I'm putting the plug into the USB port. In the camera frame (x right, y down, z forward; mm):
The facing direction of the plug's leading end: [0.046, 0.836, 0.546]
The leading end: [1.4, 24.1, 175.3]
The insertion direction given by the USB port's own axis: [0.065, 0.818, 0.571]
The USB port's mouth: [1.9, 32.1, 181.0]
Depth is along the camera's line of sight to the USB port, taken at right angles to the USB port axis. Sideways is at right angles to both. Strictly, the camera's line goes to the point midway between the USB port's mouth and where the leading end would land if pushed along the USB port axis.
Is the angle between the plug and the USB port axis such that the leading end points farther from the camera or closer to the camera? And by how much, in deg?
closer, 1.7°
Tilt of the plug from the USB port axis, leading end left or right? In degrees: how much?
left, 1.2°
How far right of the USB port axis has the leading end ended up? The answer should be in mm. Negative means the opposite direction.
0.2
